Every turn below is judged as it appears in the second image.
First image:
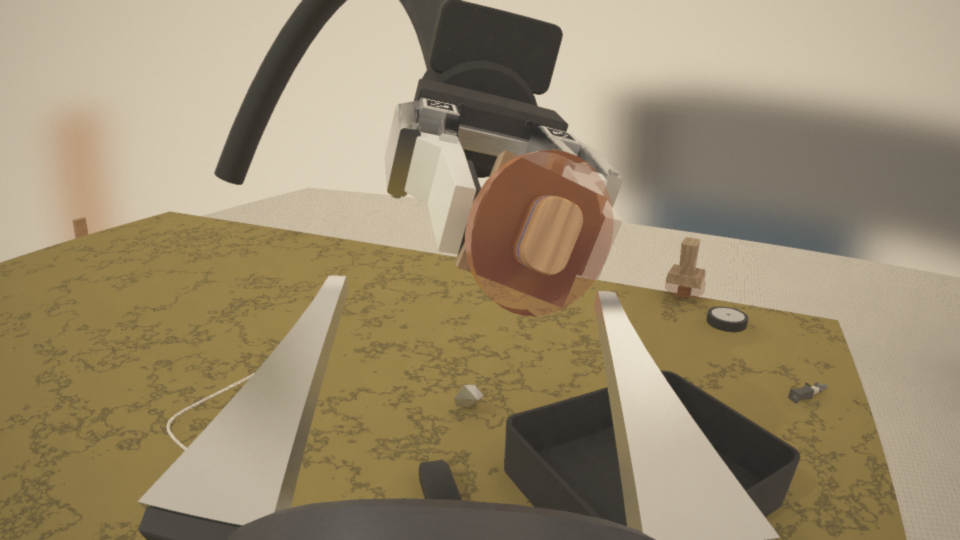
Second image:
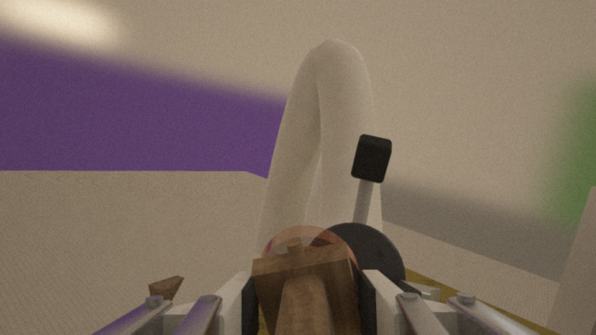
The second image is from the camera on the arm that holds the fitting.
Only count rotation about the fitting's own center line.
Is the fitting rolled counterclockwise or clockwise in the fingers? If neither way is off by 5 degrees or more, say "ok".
counterclockwise
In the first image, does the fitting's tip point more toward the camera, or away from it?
toward
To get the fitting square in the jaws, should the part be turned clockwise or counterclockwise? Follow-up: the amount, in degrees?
11 degrees clockwise
